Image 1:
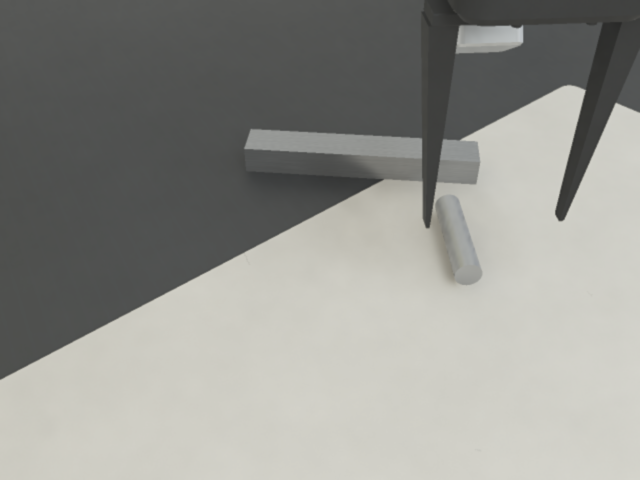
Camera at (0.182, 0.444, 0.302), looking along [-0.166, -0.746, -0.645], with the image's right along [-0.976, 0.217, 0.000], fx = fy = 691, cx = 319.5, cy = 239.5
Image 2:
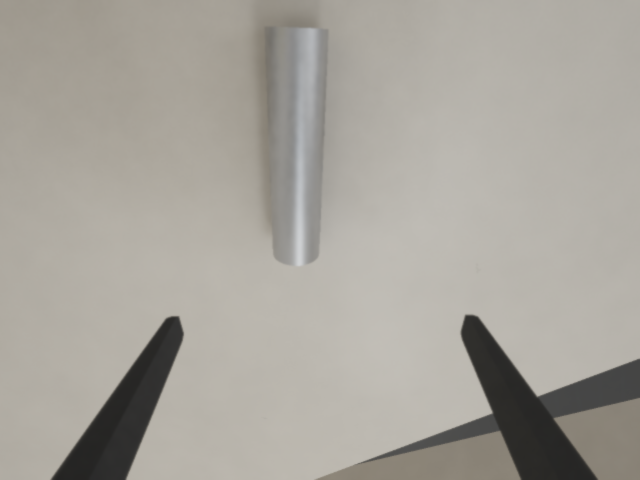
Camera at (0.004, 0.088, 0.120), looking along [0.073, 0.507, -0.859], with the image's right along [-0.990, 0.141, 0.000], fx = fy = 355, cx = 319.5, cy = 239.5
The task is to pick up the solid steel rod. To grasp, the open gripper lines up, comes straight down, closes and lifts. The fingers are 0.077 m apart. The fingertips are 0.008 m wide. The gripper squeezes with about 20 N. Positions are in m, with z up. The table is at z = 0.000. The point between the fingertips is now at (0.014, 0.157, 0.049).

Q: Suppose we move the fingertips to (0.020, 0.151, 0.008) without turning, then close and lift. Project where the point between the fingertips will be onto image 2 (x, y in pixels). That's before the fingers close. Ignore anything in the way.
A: (302, 233)

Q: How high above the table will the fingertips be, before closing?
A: 0.008 m

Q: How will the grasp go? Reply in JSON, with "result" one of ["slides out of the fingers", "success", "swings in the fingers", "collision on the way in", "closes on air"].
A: {"result": "success"}
